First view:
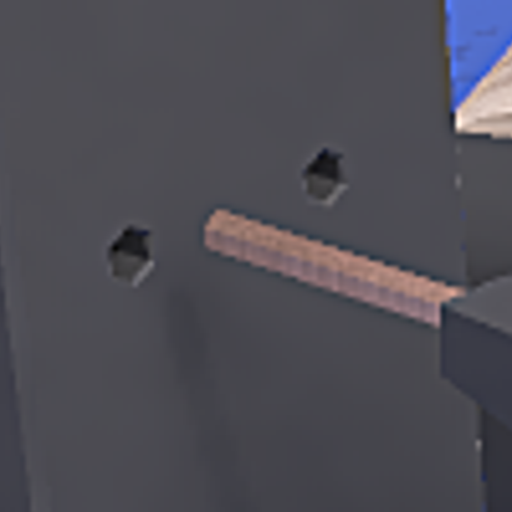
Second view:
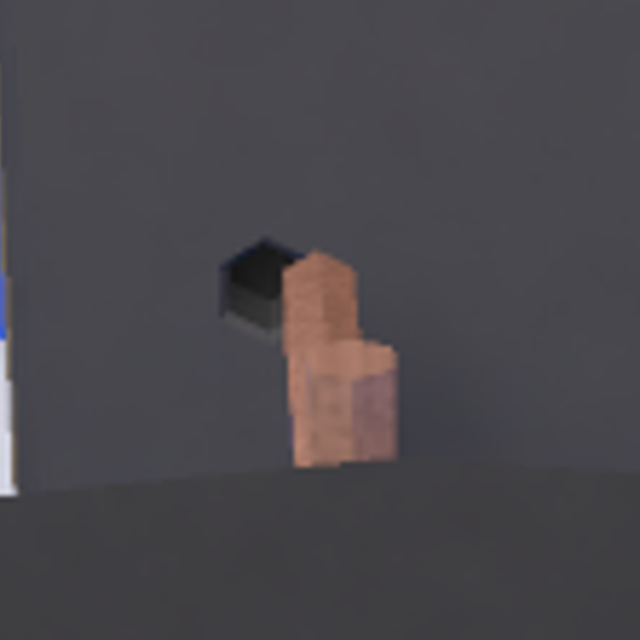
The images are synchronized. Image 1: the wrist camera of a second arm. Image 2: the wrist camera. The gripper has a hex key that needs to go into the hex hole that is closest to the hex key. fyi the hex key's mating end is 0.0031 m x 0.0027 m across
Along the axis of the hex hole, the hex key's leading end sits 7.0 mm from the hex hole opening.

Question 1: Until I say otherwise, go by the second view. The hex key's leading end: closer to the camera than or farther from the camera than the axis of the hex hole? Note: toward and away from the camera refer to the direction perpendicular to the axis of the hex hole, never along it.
closer
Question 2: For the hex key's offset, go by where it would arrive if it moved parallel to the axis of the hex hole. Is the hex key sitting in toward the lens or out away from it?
in
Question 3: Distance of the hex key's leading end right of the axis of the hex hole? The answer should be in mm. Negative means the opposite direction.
2
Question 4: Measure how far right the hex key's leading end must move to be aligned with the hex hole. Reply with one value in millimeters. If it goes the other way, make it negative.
-2
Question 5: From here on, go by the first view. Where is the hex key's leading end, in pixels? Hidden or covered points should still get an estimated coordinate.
(218, 230)
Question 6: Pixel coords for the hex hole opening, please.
(132, 256)
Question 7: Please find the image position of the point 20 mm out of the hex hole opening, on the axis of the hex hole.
(327, 322)
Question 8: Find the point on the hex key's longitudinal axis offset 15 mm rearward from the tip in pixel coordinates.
(372, 282)
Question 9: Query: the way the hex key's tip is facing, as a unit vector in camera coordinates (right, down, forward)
[-0.74, -0.24, 0.63]
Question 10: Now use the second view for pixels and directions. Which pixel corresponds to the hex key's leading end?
(318, 286)
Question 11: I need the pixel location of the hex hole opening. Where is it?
(268, 291)
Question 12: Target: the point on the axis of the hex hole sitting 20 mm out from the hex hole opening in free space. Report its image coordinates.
(264, 497)
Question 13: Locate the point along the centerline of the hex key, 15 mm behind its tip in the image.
(331, 451)
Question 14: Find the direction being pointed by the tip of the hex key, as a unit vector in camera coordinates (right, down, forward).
[-0.06, -0.23, 0.97]
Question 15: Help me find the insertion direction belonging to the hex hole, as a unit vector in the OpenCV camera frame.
[-0.03, -0.20, 0.98]
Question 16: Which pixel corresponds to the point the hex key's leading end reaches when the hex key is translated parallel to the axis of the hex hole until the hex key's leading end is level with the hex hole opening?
(317, 221)
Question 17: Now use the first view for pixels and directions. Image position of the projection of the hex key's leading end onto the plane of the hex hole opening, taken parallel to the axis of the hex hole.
(151, 208)
